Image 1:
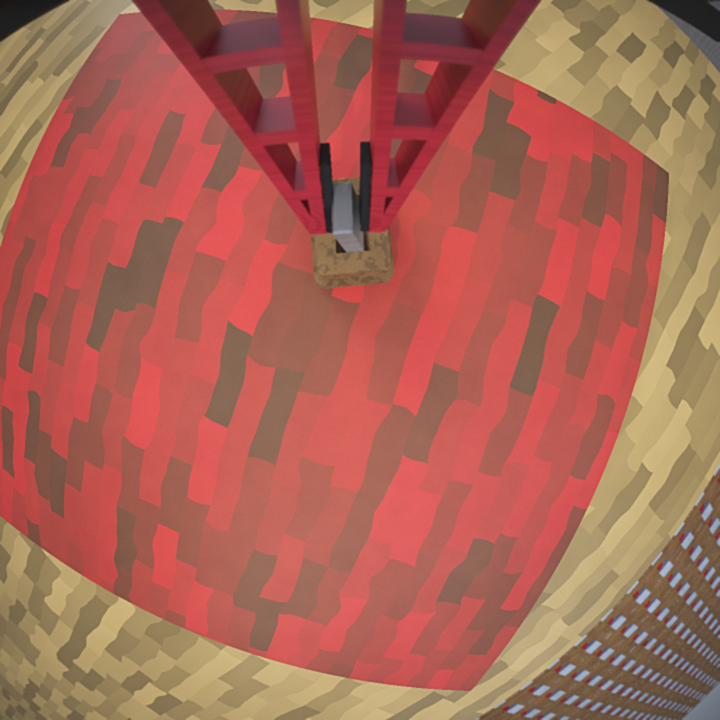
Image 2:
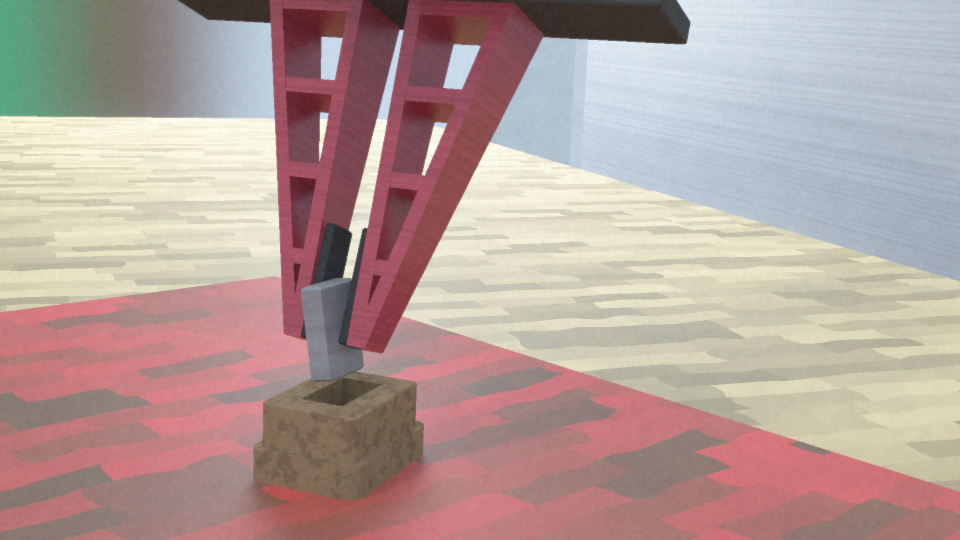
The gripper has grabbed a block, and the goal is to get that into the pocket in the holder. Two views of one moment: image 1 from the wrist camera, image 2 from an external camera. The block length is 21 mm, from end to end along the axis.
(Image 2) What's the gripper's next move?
Tilt the block's upper end 8° right and 6° towards the camera, pivoting on its tip. Twist it 3° counterclockwise, as seen from its upper end. Shift the block 4.1 mm away from the camera. Then push it straight in.
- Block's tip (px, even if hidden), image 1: (355, 230)
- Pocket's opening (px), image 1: (350, 223)
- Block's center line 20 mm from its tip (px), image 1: (342, 208)
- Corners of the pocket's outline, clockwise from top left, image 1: (331, 196), (364, 194), (369, 250), (336, 253)
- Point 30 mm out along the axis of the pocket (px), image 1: (350, 187)
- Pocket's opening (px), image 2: (342, 391)
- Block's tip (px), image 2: (338, 375)
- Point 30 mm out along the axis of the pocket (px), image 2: (345, 263)
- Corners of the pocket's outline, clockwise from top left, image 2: (300, 398), (342, 377), (382, 384), (342, 406)
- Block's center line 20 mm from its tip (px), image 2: (328, 288)
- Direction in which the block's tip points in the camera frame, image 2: [0.10, 0.99, 0.11]
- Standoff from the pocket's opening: 4.9 mm
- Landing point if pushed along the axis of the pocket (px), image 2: (338, 396)
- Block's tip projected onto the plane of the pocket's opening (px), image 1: (354, 234)
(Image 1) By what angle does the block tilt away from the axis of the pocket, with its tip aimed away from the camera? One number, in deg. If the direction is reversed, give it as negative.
-1
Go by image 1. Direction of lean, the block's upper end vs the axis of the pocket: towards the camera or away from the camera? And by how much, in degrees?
Away, 1°
